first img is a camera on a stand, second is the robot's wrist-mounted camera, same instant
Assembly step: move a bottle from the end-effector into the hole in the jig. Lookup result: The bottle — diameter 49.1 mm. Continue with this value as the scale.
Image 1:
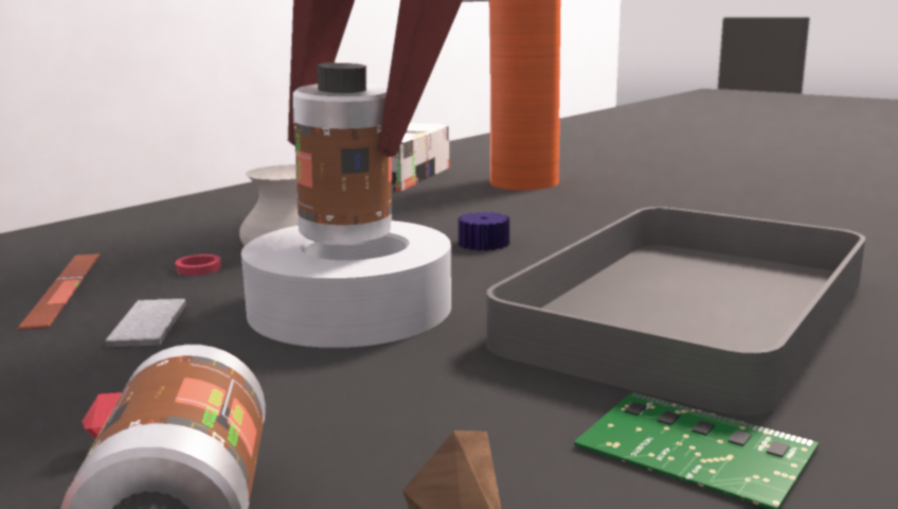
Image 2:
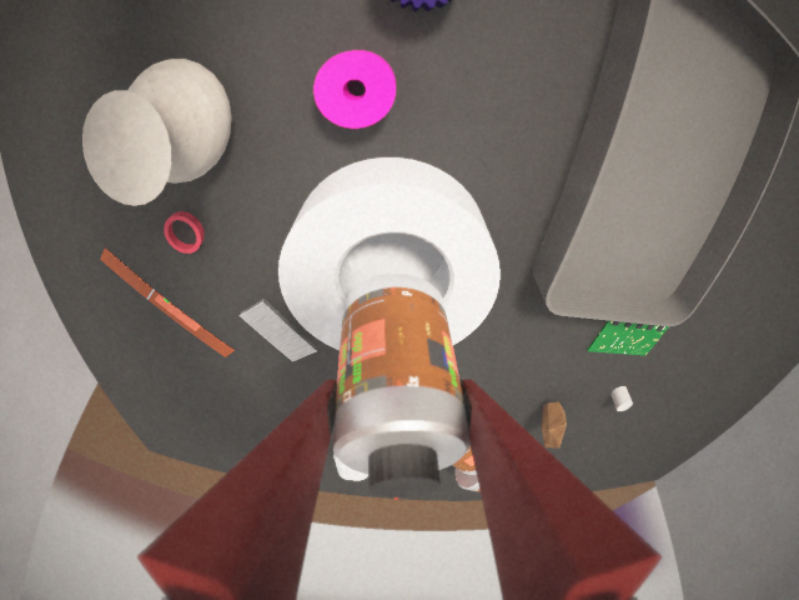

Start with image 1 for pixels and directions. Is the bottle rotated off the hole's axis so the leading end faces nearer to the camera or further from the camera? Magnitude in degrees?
Further, 2.7 degrees
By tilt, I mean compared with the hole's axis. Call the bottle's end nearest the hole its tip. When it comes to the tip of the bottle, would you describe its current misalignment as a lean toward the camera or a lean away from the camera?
Away
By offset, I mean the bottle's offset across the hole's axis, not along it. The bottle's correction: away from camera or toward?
Away from the camera.
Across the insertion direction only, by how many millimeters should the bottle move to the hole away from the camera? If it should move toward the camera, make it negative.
+7.3 mm
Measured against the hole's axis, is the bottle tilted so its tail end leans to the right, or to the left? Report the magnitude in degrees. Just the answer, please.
Right, 1.7 degrees
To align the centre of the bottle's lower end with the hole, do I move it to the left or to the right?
Right
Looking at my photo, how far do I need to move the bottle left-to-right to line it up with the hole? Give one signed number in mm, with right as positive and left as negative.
+5.2 mm
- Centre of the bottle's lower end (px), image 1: [345, 231]
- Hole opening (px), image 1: [355, 244]
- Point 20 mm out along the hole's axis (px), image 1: [353, 208]
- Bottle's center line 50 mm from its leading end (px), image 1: [343, 138]
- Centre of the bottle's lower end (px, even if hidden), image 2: [393, 310]
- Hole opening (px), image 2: [394, 283]
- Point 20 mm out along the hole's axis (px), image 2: [393, 311]
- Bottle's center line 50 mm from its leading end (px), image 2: [399, 399]
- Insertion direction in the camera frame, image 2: [0.00, -0.66, 0.75]
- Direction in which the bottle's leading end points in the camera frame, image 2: [-0.05, -0.68, 0.73]
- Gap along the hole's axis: 9.4 mm
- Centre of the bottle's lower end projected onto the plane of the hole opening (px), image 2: [394, 297]
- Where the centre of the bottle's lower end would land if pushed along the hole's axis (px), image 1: [345, 248]
